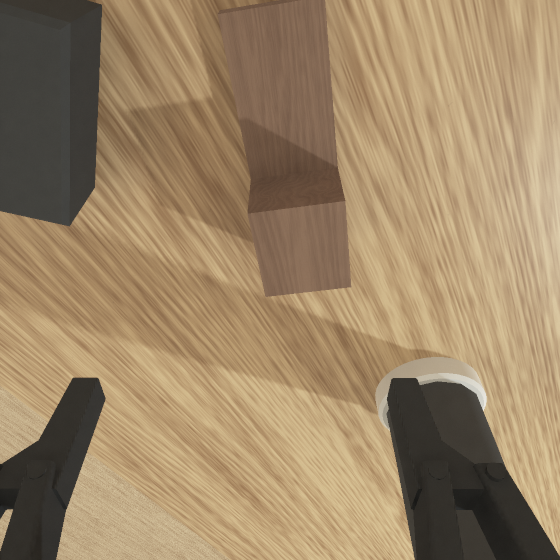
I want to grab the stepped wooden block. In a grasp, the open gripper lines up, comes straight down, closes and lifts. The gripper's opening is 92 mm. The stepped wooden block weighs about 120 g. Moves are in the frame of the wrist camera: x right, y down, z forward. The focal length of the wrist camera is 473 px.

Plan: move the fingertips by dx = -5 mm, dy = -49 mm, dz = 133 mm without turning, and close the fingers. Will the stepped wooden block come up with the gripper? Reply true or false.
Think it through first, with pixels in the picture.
Open fingertips: (176, 256) and (329, 257)
Their height above the table: 32 mm
Way in: a finger hits the stepped wooden block at (344, 283).
Answer: false
